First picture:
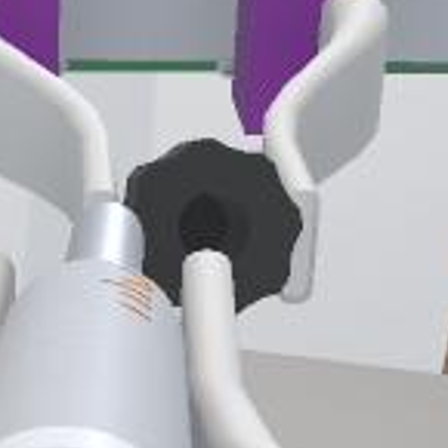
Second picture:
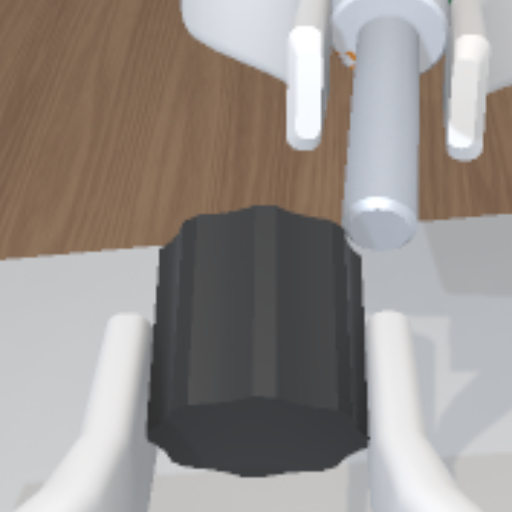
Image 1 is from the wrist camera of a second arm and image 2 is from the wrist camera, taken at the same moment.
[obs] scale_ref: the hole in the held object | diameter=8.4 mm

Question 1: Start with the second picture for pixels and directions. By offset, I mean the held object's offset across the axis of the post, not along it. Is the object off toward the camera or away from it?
away
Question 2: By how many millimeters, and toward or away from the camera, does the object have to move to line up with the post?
1.1 mm toward the camera.
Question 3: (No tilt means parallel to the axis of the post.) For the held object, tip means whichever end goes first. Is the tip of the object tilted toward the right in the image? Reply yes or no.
no
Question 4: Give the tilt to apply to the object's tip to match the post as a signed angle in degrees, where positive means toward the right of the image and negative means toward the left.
+6.5°
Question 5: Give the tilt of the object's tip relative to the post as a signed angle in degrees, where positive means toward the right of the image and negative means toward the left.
-6.5°
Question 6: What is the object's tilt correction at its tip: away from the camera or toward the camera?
The tip needs 13.4° away from the camera.
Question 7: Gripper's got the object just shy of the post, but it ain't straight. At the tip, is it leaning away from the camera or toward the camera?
Toward
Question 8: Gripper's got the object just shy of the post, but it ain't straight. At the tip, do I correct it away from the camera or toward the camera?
Away
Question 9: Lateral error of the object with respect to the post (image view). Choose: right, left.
Left
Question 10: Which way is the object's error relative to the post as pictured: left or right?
Left
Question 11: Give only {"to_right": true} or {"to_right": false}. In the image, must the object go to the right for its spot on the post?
{"to_right": true}
